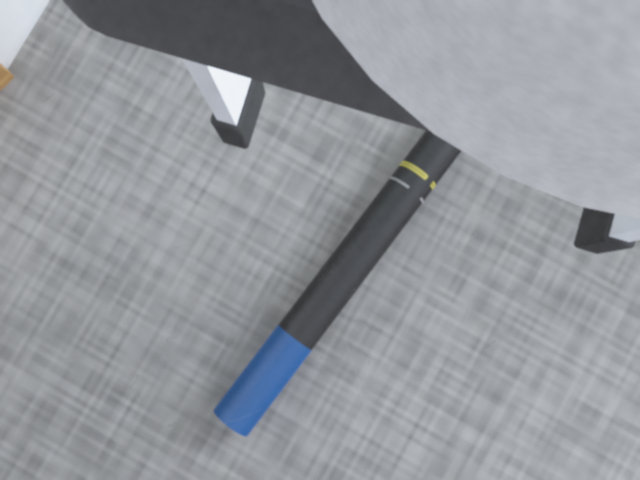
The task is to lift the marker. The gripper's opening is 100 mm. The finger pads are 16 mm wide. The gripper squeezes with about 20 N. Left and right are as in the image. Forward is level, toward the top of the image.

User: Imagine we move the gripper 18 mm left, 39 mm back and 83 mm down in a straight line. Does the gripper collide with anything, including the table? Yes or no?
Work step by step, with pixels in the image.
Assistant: Path of the gripper's tip: (417, 168) to (349, 300)
Height above the table: 73 mm to -10 mm
After 83 mm, a finger hits the table at (484, 305).
Answer: Yes
